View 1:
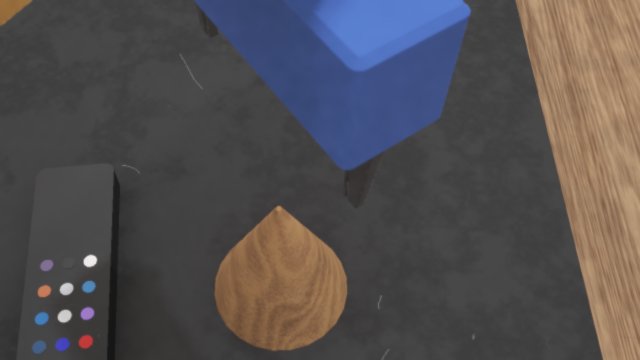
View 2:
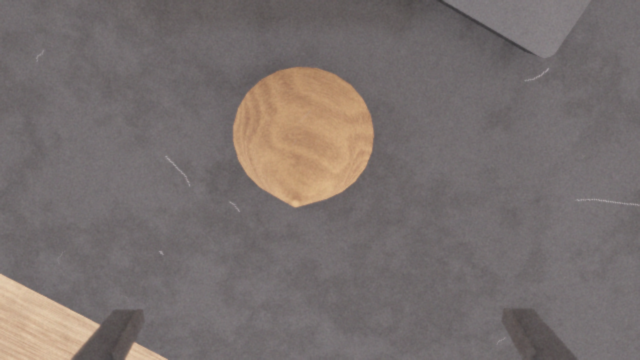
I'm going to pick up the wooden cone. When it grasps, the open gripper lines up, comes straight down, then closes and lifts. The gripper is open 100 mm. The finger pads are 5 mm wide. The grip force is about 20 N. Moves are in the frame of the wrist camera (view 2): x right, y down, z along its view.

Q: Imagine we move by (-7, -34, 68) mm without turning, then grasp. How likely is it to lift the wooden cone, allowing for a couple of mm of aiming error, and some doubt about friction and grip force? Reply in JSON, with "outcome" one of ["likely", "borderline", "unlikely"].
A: {"outcome": "likely"}

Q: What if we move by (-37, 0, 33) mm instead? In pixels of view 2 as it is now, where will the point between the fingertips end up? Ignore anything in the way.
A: (216, 288)

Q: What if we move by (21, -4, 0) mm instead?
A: (397, 298)
